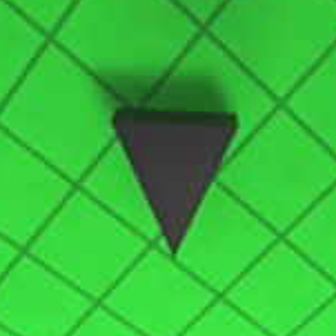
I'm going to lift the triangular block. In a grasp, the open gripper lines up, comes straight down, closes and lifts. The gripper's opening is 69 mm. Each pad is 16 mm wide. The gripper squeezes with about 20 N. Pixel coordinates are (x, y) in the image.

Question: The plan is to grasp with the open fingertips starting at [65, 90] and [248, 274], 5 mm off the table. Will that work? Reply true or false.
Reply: true
